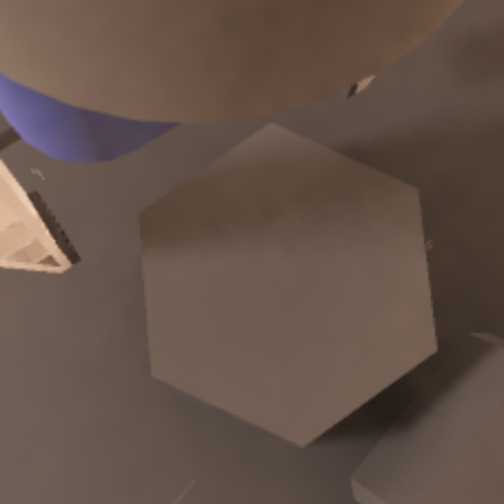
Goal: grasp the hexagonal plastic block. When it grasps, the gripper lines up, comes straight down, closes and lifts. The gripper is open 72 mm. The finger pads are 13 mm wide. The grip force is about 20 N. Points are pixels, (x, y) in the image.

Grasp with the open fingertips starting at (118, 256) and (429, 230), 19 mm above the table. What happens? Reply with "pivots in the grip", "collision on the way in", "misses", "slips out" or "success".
success
